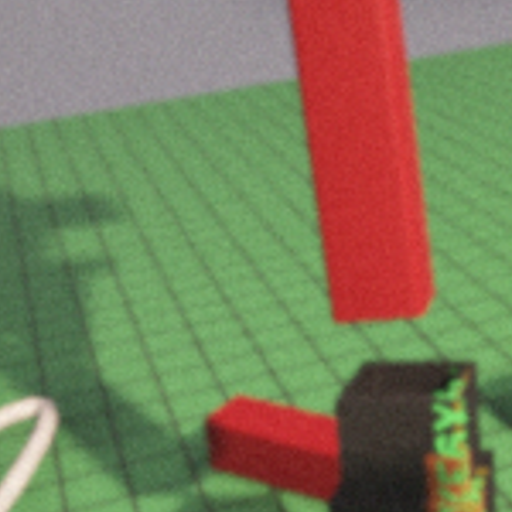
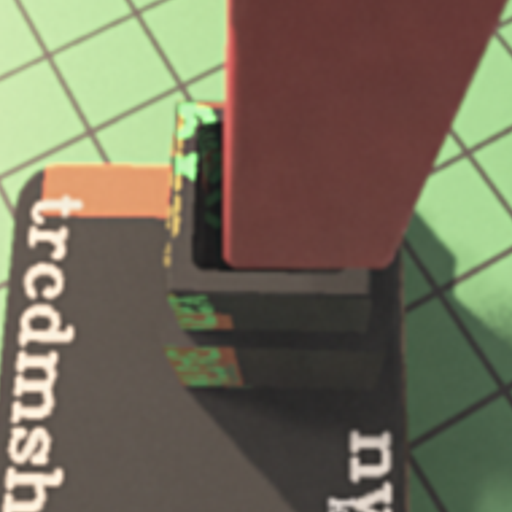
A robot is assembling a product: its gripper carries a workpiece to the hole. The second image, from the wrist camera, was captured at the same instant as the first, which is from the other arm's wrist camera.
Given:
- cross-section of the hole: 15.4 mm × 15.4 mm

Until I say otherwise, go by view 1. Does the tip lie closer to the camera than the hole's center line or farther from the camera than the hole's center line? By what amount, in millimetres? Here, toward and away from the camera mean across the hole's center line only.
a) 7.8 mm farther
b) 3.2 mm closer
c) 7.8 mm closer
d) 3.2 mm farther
d
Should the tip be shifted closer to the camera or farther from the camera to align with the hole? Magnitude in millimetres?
3.2 mm closer
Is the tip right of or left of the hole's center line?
left
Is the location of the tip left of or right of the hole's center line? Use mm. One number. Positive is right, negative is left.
-3.0
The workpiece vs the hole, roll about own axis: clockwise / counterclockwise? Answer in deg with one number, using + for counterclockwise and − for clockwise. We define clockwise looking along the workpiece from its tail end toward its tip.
2
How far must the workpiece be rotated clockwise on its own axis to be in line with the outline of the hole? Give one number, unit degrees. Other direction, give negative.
2
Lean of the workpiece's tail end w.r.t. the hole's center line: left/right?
left
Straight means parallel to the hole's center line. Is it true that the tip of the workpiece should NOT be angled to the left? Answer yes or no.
no
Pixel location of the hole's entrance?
[408, 378]
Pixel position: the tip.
[385, 309]
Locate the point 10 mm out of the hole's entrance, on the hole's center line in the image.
[404, 319]
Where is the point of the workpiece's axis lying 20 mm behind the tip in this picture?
[369, 189]
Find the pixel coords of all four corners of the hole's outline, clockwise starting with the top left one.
[372, 363], [461, 363], [447, 394], [351, 393]
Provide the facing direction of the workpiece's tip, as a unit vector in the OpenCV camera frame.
[0.13, 0.97, 0.22]
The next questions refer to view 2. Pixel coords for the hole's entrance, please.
[270, 195]
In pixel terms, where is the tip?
[306, 187]
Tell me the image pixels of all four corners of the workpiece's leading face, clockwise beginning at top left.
[228, 114], [379, 114], [388, 265], [229, 265]
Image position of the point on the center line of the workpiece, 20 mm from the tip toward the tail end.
[321, 112]
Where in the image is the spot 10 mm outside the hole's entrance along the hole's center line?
[267, 165]
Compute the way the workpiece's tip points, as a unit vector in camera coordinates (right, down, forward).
[0.00, 0.46, 0.89]
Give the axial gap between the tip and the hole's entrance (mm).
11.0
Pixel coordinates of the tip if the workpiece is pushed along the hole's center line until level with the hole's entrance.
[306, 219]
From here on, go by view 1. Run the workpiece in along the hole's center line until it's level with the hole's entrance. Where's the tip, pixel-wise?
[389, 373]
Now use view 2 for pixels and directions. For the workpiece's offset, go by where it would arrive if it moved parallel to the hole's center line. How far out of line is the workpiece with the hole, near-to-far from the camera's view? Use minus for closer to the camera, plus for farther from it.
-2.7 mm
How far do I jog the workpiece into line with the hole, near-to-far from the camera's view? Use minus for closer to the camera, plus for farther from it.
+2.7 mm
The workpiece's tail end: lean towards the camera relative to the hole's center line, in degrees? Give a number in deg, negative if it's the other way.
-1
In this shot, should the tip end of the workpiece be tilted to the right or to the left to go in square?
It should be tilted to the right.
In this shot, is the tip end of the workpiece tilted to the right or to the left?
It's tilted to the left.
